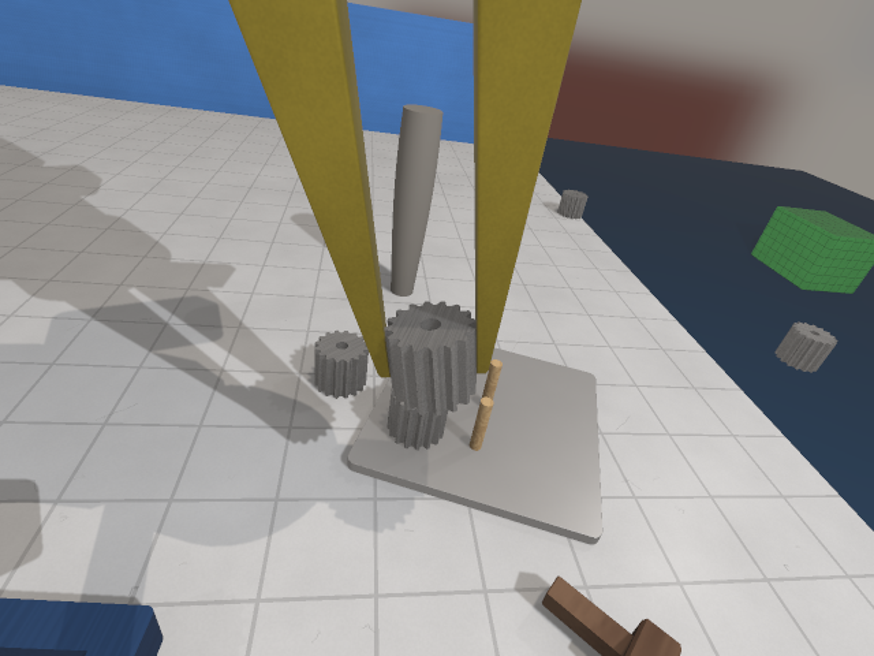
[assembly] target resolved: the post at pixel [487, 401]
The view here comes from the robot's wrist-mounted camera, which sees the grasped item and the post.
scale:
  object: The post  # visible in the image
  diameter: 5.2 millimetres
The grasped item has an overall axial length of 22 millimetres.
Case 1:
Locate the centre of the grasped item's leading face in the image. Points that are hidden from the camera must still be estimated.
[434, 386]
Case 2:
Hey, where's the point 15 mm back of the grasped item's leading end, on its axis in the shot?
[431, 344]
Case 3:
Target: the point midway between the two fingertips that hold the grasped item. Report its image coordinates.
[433, 370]
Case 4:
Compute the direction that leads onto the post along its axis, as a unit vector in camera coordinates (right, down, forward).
[-0.14, 0.82, 0.55]
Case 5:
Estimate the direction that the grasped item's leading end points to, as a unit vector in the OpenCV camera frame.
[0.05, 0.83, 0.56]
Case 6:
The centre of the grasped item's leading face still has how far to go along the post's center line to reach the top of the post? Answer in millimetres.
34.4 mm
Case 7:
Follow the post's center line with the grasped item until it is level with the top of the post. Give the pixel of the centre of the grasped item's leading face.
[420, 464]
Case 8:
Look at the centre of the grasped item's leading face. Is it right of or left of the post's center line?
left
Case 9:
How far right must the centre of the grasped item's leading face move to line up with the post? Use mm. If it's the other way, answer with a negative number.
18.4
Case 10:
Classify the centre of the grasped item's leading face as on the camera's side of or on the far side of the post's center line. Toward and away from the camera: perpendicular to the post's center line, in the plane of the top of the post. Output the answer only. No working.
camera's side
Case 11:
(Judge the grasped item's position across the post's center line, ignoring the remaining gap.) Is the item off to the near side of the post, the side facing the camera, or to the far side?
near
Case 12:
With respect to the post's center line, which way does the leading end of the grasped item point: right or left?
right
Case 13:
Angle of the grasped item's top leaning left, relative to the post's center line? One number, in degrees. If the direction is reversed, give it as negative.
11
